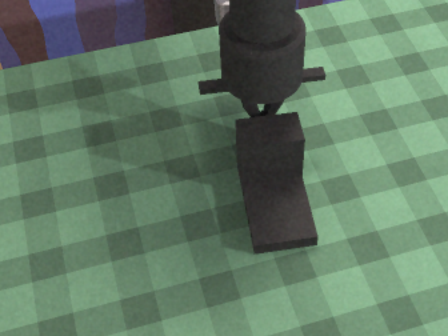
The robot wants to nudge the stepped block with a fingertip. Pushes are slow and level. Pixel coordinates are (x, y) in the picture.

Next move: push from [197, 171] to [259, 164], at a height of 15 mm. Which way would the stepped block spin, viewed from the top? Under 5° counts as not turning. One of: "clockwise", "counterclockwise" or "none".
clockwise
